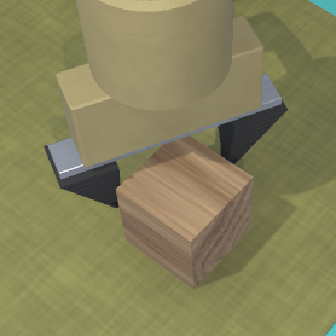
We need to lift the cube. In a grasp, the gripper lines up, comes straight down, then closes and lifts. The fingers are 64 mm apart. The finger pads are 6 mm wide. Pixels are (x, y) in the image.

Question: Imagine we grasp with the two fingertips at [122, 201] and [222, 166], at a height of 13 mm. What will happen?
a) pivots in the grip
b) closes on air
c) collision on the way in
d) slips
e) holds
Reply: d
